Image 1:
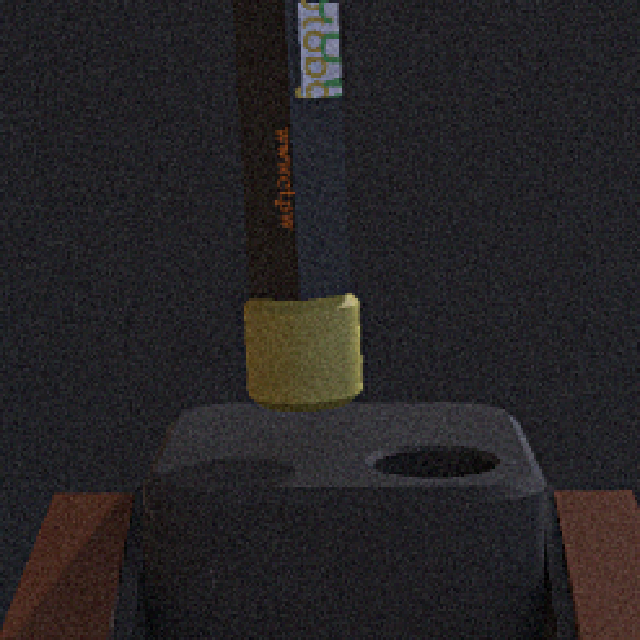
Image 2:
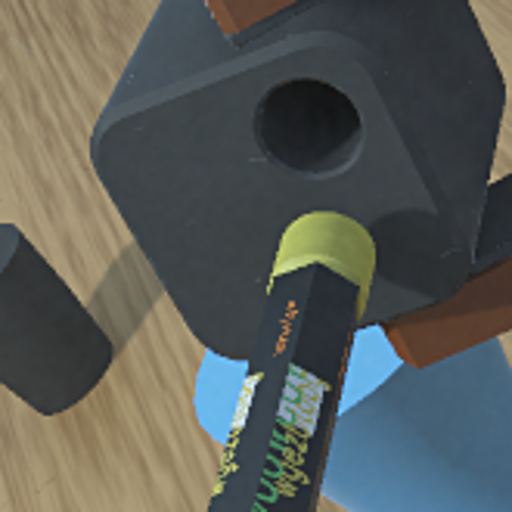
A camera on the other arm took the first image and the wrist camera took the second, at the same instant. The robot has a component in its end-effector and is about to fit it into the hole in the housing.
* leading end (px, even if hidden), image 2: [329, 247]

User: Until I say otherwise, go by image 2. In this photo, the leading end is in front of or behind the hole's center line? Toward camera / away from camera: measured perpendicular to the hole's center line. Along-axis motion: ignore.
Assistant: behind

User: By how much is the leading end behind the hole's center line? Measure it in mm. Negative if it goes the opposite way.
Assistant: +9
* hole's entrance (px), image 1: [433, 460]
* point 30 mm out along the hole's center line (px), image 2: [251, 291]
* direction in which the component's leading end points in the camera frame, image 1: [0.04, 0.98, 0.17]
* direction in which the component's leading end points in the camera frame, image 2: [0.15, -0.65, 0.74]

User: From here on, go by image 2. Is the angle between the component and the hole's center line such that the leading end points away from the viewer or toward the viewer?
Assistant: toward

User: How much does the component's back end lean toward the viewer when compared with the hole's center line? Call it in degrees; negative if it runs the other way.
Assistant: -2
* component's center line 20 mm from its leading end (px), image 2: [299, 365]
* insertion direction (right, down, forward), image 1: [-0.01, 0.99, 0.17]
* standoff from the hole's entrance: 5 mm

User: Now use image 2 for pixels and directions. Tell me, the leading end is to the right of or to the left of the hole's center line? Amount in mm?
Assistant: 6 mm right

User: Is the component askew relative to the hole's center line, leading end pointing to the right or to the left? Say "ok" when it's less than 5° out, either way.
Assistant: ok

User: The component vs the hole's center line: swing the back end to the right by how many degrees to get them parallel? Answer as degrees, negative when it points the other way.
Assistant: -2
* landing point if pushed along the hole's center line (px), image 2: [336, 223]
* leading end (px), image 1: [306, 402]
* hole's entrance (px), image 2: [309, 129]
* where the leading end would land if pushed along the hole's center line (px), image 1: [306, 454]
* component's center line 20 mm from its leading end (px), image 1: [294, 169]
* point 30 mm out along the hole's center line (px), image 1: [435, 107]
